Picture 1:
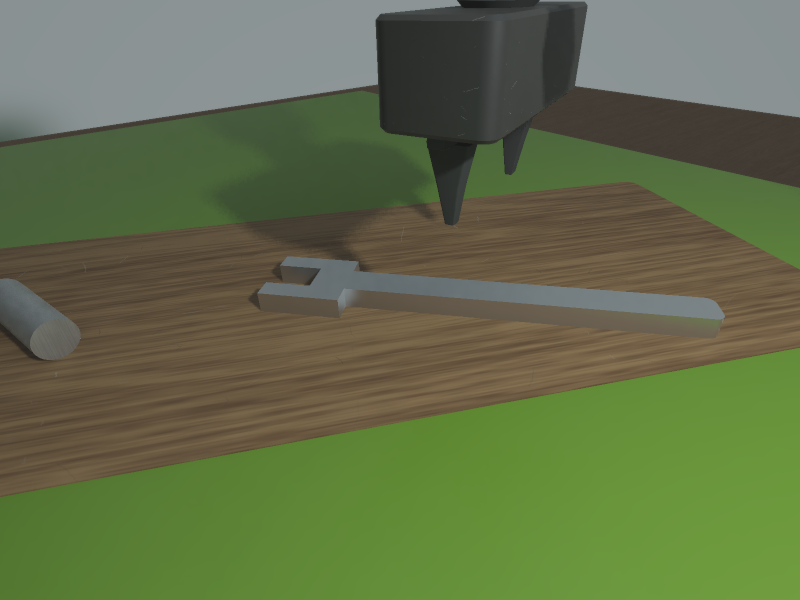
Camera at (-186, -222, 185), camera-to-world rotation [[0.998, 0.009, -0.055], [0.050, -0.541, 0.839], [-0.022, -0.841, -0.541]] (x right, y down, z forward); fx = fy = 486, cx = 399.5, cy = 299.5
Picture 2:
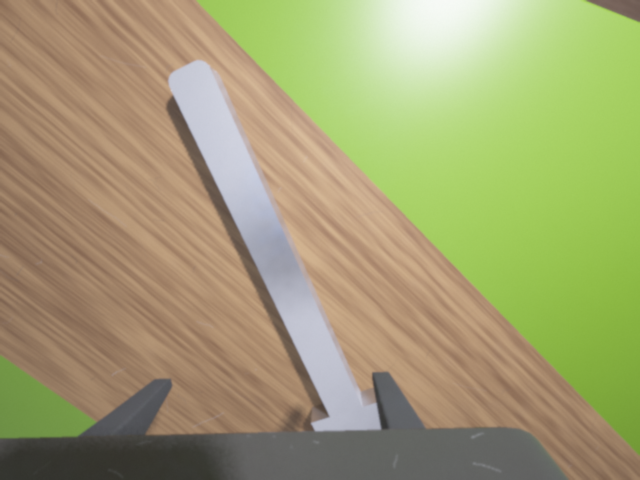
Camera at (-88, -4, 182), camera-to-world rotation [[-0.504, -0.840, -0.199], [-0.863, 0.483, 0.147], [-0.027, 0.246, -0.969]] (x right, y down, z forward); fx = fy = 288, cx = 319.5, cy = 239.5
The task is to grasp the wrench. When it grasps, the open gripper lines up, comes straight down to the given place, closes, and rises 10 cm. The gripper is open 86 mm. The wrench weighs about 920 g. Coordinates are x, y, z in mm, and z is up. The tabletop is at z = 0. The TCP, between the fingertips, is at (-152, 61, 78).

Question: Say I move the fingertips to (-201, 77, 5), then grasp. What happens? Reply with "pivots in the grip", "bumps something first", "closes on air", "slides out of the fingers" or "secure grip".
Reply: pivots in the grip

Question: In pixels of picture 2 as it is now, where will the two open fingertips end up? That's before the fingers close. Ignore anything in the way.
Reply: (249, 368) and (369, 364)

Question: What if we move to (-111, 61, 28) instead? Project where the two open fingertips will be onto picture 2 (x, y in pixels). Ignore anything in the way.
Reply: (174, 265) and (324, 258)

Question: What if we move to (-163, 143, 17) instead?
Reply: (134, 378) and (258, 375)

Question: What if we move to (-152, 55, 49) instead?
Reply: (210, 337) and (374, 331)

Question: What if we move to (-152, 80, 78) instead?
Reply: (137, 400) and (331, 394)
